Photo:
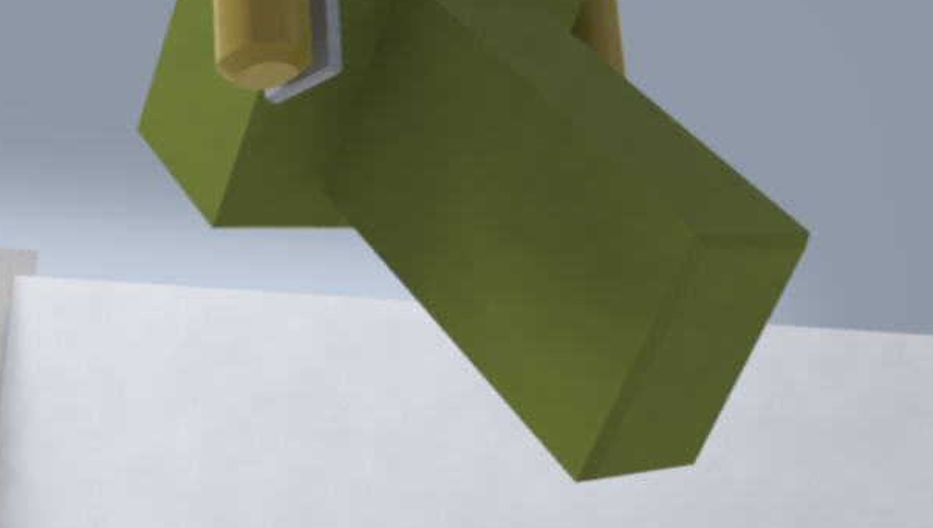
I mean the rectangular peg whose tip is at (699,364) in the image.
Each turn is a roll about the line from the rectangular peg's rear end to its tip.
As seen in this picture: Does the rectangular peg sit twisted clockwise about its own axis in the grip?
no

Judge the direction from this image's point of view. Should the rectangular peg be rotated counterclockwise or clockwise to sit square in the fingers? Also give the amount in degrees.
11° clockwise

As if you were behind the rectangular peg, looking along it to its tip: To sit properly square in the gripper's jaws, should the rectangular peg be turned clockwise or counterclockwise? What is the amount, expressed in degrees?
11° counterclockwise
